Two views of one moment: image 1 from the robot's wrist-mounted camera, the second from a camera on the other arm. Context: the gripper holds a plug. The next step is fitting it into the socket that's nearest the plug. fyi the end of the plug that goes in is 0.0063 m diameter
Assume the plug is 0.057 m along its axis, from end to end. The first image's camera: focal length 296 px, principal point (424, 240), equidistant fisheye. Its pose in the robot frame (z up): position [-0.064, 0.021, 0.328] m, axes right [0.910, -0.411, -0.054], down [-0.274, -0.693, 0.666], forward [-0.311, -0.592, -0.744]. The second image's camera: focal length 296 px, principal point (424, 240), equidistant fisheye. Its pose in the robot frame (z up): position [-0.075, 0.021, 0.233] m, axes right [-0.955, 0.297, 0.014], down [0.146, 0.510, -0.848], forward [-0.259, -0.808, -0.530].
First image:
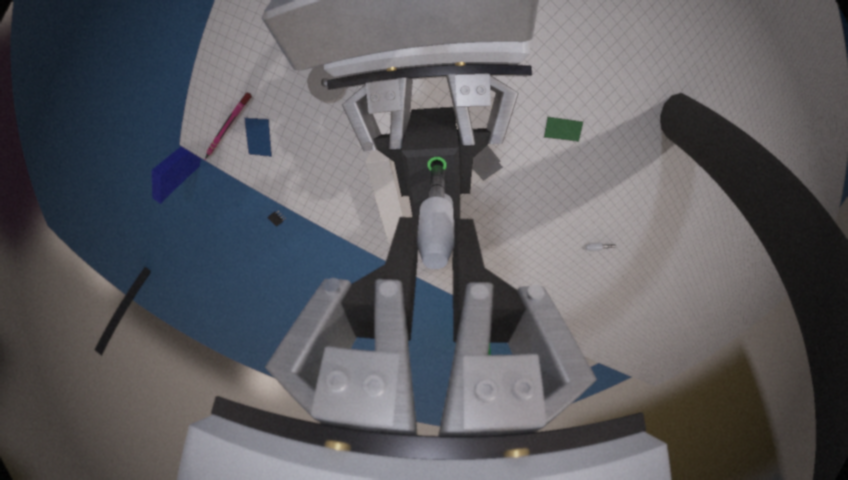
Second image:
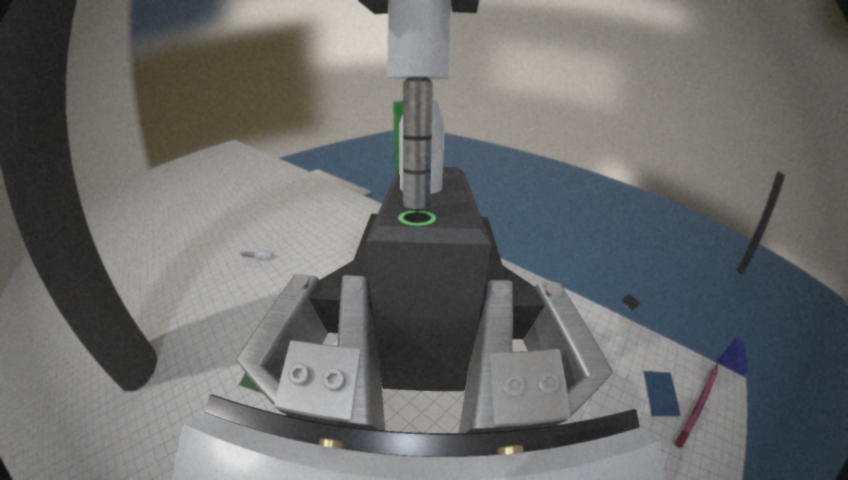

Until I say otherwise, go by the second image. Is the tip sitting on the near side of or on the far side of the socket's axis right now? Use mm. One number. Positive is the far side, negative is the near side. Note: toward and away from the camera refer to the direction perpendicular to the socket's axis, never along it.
2

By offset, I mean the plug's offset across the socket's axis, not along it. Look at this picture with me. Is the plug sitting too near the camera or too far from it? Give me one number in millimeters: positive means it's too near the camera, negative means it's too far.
-2 mm

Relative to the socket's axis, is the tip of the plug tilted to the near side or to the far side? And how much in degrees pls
1° to the far side

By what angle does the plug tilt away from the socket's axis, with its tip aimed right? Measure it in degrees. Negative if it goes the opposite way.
0
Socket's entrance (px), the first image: (436, 165)
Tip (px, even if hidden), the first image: (437, 169)
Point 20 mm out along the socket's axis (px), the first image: (436, 189)
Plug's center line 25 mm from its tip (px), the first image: (436, 202)
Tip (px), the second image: (416, 207)
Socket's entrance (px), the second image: (417, 217)
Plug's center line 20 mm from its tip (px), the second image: (417, 122)
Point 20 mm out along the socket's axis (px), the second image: (418, 131)
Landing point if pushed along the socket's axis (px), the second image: (416, 214)
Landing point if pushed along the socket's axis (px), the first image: (437, 167)

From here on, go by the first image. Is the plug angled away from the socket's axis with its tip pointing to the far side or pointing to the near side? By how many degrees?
1° to the far side
